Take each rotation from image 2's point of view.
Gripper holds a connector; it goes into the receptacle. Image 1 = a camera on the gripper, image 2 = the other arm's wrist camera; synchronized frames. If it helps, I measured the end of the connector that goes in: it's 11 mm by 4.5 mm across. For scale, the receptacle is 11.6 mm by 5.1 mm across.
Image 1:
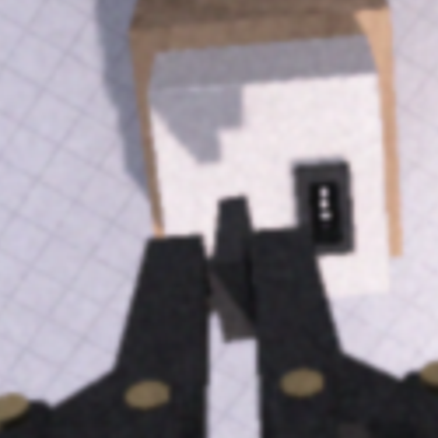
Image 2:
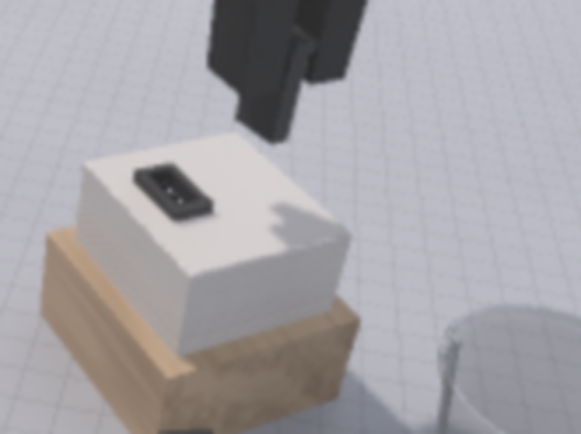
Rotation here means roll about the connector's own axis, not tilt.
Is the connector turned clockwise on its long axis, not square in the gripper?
no
